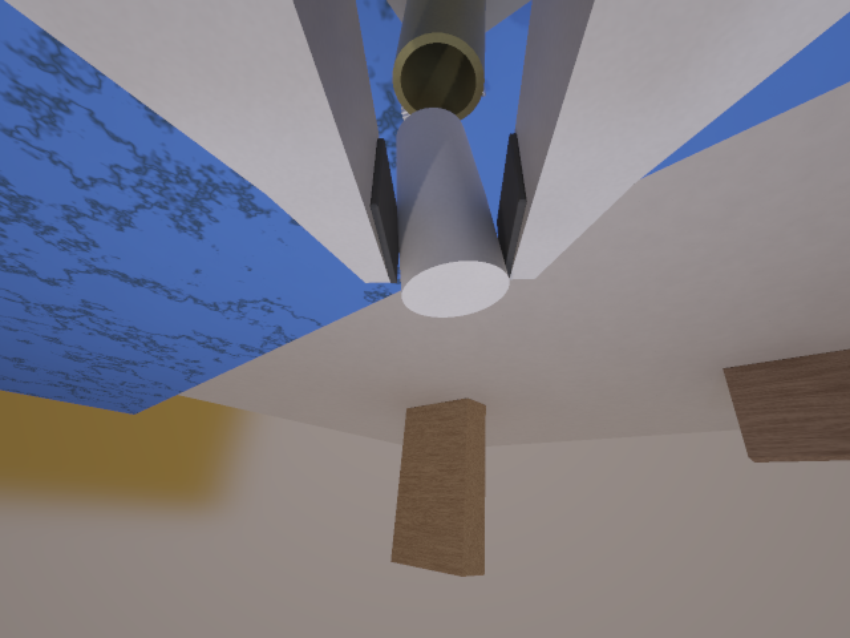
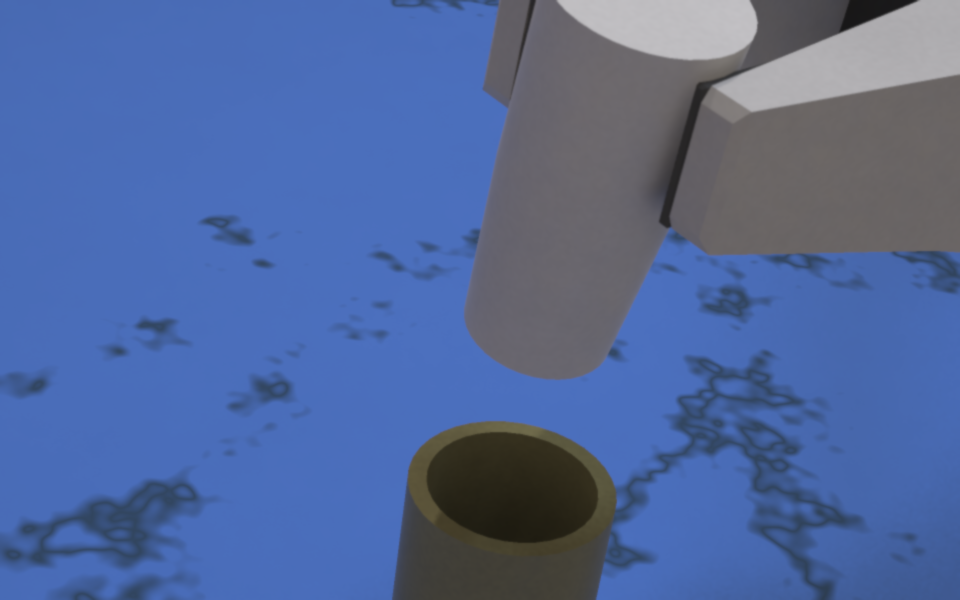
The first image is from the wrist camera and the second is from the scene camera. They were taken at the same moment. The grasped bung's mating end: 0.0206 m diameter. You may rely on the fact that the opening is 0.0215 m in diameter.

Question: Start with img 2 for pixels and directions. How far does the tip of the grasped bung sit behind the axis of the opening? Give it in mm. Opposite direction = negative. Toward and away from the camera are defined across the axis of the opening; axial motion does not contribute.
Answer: 0
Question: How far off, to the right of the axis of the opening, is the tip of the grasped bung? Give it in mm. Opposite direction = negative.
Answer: 0
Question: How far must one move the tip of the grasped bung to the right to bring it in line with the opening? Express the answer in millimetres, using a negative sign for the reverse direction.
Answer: 0
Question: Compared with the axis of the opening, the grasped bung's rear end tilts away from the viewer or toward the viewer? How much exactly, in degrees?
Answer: toward, 7.9°
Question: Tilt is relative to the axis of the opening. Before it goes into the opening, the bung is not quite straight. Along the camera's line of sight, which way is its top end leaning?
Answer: Toward the camera
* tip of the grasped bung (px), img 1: [430, 140]
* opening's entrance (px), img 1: [438, 83]
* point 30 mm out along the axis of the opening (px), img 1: [430, 157]
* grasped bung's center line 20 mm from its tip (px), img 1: [440, 198]
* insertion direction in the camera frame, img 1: [0.07, -0.89, 0.46]
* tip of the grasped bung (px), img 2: [537, 325]
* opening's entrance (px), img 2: [512, 485]
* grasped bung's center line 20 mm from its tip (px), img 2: [583, 192]
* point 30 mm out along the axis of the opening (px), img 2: [547, 280]
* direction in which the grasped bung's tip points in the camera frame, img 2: [-0.23, 0.73, 0.65]
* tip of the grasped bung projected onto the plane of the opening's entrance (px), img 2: [510, 483]
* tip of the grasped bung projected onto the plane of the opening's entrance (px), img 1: [436, 83]
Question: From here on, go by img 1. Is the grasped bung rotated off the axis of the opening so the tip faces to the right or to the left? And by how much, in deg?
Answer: left, 10.6°
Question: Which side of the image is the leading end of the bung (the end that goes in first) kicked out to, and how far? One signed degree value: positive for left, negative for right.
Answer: 10.6°
